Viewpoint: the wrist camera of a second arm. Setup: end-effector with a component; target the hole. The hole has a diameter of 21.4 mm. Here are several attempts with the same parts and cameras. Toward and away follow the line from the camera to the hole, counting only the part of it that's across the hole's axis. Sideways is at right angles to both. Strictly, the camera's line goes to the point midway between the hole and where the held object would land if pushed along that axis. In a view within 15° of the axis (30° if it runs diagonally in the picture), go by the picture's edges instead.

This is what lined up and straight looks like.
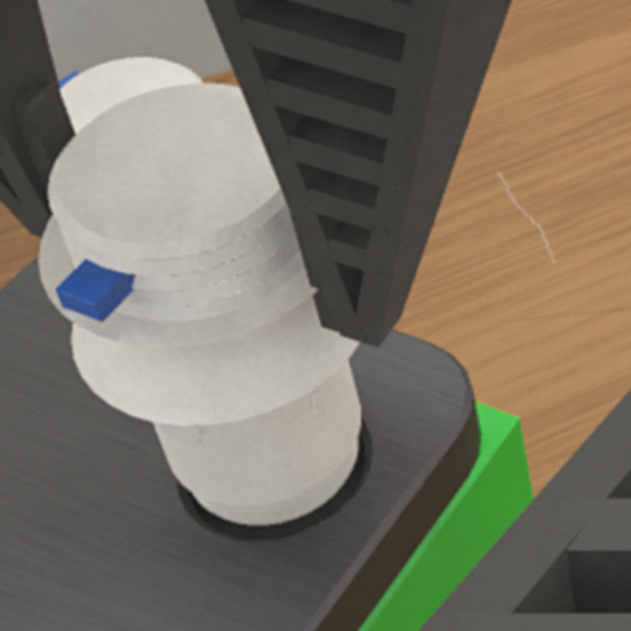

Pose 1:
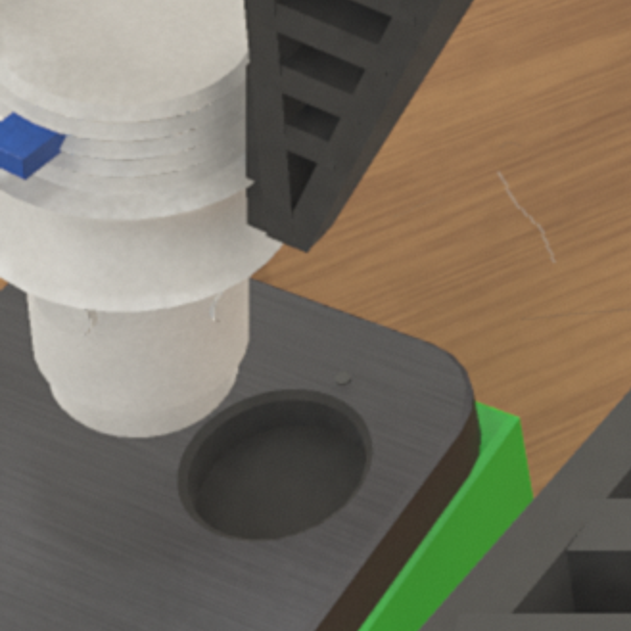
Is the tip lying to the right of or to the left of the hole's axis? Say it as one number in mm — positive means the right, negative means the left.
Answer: -10.4

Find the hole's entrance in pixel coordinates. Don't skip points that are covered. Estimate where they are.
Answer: [275, 462]

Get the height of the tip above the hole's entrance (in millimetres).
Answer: 19.1 mm

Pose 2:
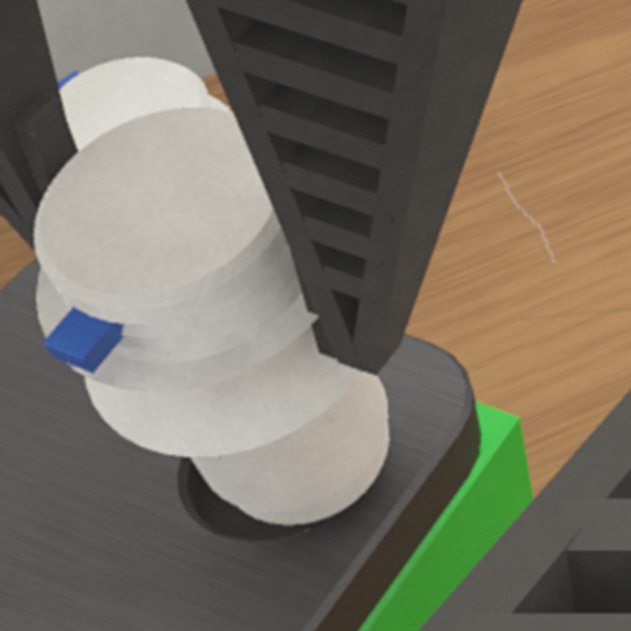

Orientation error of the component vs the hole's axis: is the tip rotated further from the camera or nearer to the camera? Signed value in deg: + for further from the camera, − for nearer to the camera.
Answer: 5

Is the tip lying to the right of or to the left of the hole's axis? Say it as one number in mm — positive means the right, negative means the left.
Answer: 3.9

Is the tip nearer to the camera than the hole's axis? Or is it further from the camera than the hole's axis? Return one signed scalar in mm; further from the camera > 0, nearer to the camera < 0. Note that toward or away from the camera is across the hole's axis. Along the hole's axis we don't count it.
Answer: -2.3

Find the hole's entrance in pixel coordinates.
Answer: [275, 462]

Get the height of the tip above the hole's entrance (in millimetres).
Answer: 2.5 mm

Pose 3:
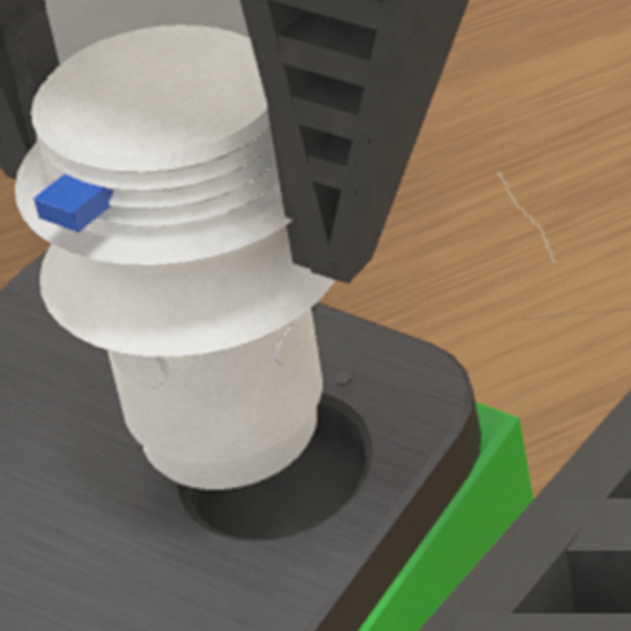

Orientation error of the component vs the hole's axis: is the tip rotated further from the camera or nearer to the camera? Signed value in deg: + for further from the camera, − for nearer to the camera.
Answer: -5

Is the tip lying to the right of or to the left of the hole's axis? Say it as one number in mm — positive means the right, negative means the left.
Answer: -3.7

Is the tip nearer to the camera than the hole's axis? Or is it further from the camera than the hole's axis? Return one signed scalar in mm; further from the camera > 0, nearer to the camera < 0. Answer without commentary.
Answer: 4.0

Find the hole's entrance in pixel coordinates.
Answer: [275, 462]

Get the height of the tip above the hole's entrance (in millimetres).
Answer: 3.7 mm

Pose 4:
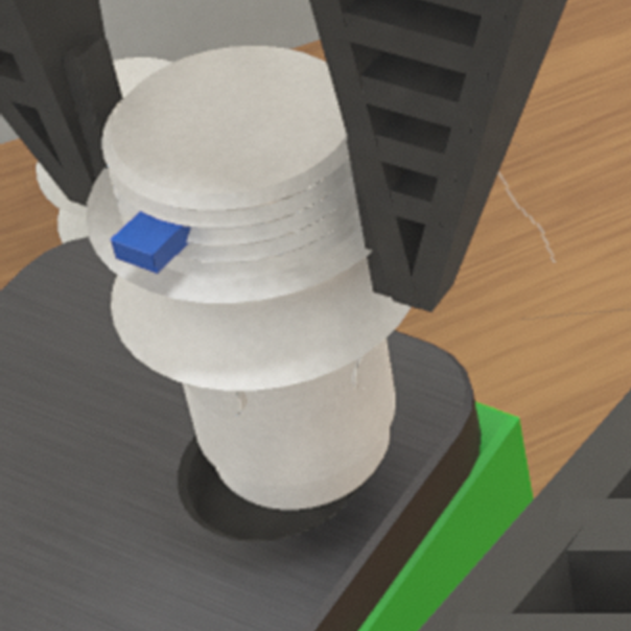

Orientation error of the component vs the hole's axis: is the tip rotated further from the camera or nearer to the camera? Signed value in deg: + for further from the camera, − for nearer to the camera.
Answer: -2

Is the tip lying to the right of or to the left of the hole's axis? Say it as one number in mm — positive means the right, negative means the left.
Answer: 3.7

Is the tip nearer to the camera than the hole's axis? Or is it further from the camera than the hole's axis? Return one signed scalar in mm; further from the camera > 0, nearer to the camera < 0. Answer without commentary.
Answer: -3.8

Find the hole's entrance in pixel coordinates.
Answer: [275, 462]

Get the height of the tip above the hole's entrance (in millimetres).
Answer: 5.9 mm

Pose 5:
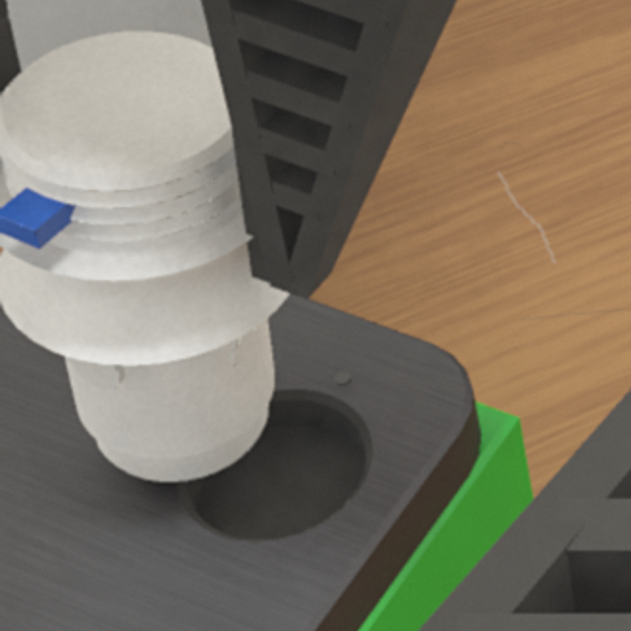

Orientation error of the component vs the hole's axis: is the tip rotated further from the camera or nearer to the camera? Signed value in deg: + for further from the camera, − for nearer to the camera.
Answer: -1

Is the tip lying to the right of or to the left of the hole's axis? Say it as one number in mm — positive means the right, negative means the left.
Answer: -8.5

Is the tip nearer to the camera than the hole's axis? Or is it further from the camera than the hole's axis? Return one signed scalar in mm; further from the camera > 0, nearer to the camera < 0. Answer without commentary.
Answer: 9.5

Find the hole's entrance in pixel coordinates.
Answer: [275, 462]

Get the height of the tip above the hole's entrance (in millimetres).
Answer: 2.3 mm

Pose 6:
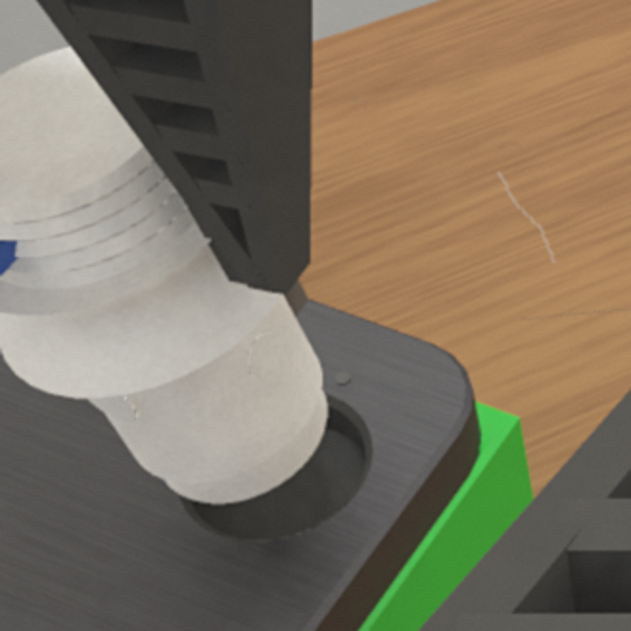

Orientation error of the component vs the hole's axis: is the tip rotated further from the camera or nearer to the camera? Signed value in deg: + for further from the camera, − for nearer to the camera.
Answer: -5

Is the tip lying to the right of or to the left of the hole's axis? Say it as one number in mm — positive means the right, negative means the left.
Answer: -2.3

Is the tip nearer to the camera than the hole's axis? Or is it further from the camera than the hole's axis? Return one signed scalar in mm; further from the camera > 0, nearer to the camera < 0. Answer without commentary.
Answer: -2.2

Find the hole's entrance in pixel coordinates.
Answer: [275, 462]

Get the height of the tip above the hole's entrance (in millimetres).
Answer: 9.1 mm

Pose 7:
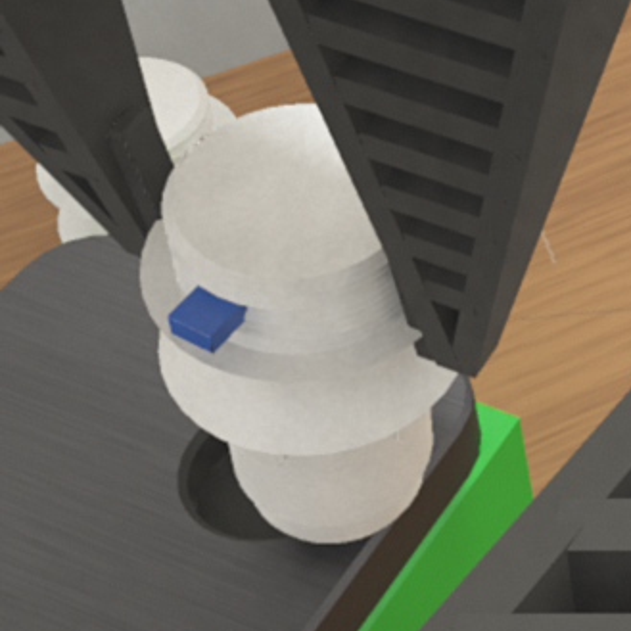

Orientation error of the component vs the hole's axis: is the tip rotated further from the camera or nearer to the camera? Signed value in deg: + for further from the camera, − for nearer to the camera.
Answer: 4

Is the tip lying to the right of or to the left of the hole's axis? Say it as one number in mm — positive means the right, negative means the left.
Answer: 6.5

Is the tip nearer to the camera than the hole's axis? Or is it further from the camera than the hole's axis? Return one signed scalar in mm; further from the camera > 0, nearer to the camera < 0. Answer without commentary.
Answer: -7.3

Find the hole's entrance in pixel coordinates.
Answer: [275, 462]

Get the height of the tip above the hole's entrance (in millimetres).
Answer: 3.1 mm
